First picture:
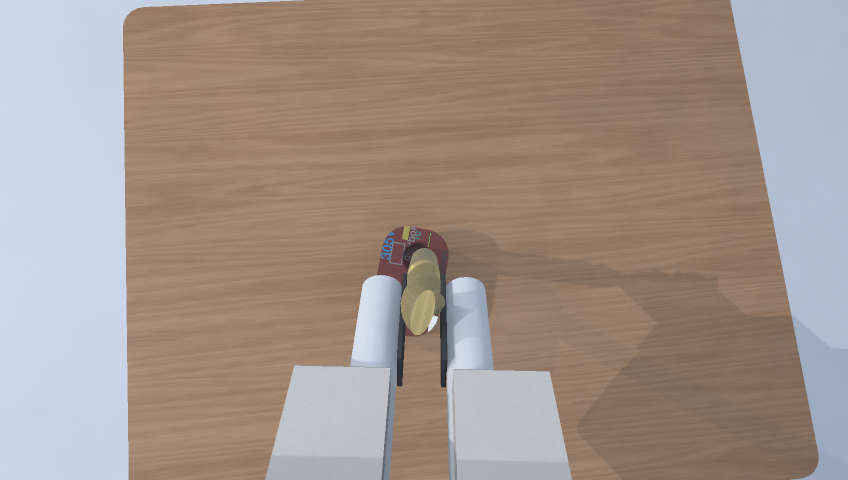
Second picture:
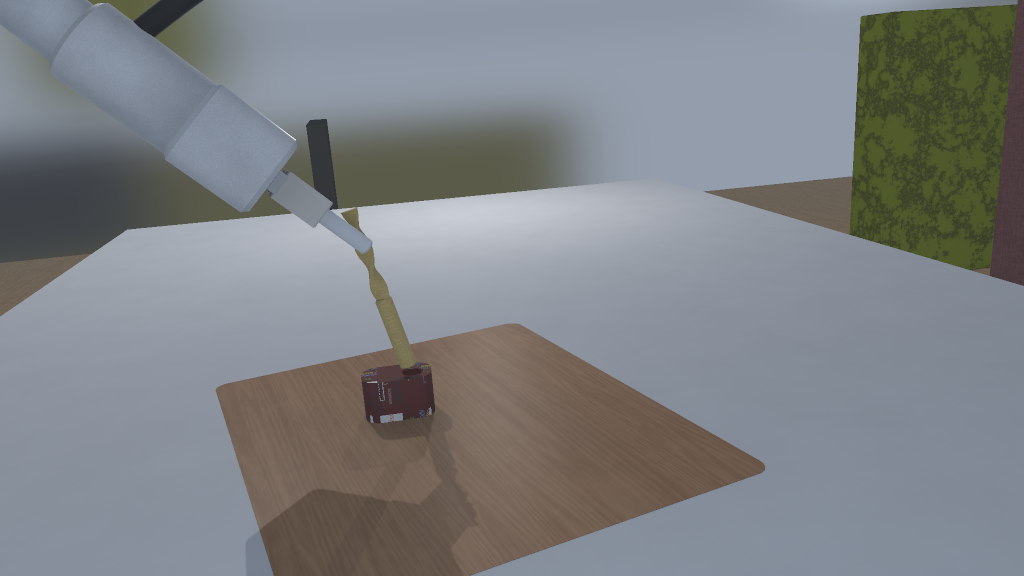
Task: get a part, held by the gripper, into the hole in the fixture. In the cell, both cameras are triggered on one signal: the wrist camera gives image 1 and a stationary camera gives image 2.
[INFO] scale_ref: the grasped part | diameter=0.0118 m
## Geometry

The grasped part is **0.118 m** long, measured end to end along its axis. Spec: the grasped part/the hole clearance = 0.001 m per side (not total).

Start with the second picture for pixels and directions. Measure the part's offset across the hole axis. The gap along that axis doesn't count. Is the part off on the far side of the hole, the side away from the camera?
No

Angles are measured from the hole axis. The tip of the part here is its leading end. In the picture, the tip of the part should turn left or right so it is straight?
left

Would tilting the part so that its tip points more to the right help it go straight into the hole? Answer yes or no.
no

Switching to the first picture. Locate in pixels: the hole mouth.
[418, 257]

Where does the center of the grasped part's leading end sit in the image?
[424, 260]

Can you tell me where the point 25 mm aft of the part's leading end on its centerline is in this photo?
[423, 267]

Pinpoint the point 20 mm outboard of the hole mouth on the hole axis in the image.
[421, 251]

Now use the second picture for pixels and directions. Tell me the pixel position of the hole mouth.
[412, 371]

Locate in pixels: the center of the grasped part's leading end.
[409, 365]

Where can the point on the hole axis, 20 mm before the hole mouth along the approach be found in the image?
[409, 345]

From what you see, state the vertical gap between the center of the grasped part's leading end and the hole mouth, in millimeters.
5.4

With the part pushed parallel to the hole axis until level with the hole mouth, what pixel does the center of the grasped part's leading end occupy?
[409, 372]

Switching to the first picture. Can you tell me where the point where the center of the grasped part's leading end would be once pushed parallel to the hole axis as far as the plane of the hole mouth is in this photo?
[423, 262]
